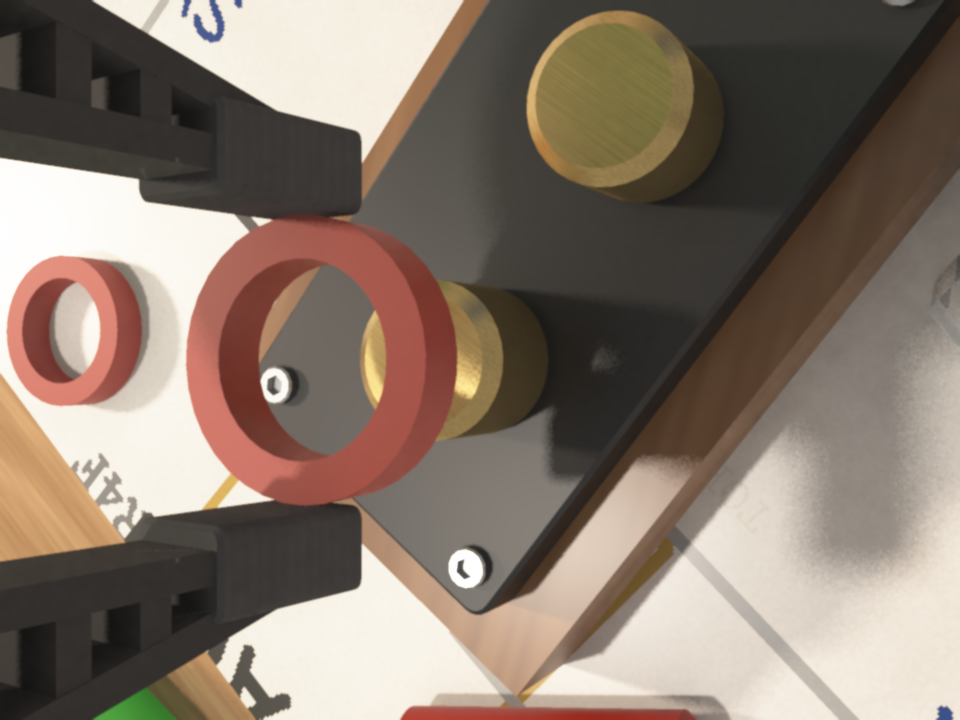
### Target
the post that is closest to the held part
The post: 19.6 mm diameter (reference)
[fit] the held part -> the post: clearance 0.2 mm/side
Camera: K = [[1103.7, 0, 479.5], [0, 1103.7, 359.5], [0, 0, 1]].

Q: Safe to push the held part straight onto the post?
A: Yes. It's lined up and straight, so slide it straight on.
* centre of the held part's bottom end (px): [336, 359]
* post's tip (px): [422, 360]
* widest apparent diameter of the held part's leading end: 275 px
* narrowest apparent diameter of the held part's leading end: 230 px
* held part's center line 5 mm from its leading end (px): [308, 360]
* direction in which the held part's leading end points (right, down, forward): [0.44, 0.00, 0.90]
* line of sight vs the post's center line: 28.8°
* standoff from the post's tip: 18.5 mm
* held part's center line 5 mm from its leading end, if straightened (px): [309, 359]
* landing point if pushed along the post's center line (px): [422, 359]
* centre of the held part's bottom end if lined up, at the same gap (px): [336, 360]
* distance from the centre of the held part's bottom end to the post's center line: 0.1 mm
